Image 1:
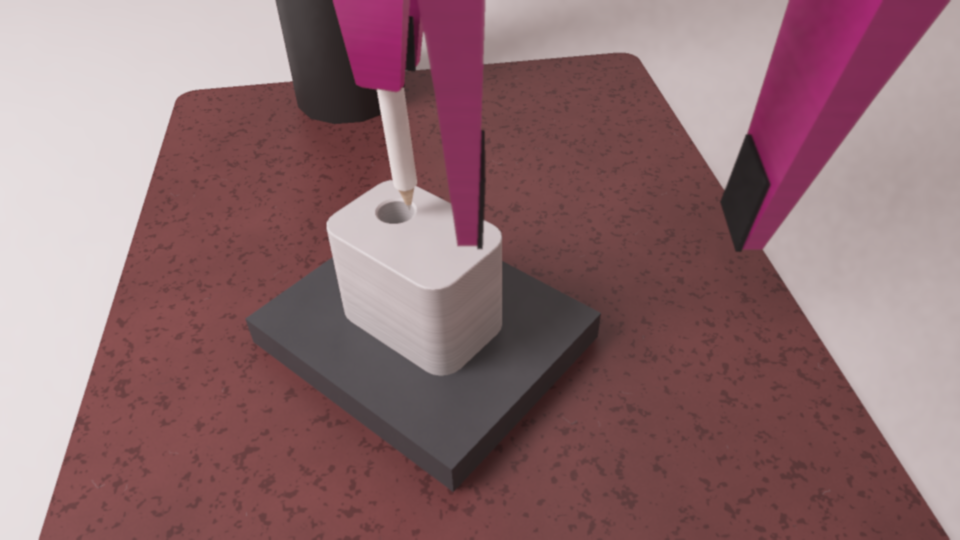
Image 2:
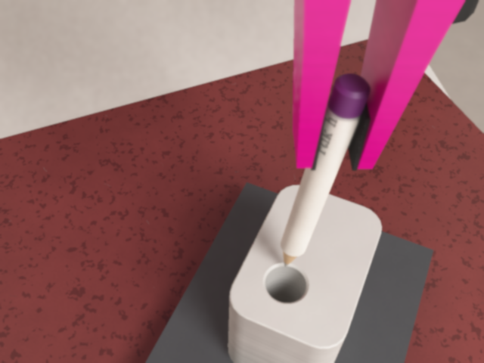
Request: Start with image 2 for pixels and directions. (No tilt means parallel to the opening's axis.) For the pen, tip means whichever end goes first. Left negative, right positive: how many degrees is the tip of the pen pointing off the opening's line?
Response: -5.2°

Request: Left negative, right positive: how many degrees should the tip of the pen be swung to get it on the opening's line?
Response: 5.2°

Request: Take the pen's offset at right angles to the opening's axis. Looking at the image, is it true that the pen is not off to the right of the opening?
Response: Yes

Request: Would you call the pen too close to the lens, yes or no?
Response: No
